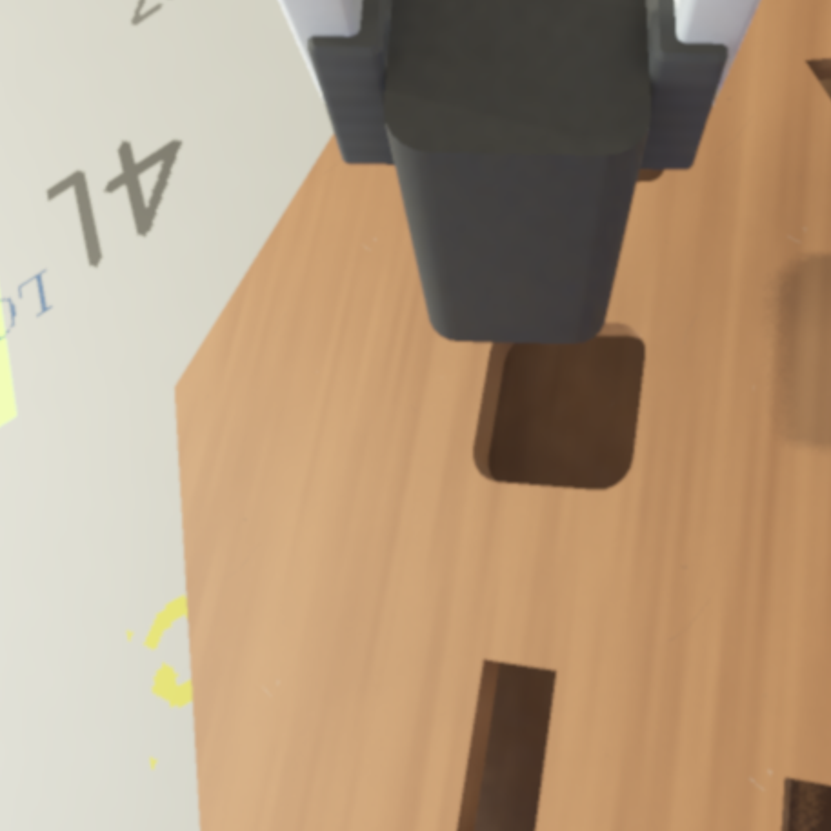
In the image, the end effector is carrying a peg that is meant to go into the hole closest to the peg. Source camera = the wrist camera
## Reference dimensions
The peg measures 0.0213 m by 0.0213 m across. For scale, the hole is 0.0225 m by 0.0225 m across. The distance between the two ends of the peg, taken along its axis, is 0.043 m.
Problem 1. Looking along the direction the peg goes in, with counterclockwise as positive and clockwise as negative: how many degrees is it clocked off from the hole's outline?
9°

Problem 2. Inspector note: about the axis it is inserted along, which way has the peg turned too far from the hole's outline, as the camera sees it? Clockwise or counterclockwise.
counterclockwise

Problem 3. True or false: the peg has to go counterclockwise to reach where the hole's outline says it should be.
False.

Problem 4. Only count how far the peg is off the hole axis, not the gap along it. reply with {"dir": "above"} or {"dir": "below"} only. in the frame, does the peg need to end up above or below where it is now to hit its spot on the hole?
{"dir": "below"}

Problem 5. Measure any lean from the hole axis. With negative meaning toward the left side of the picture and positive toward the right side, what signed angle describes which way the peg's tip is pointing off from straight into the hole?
-22°

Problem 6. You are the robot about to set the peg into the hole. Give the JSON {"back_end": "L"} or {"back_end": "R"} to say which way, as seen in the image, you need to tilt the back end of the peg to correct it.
{"back_end": "L"}

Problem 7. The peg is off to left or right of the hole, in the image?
Right
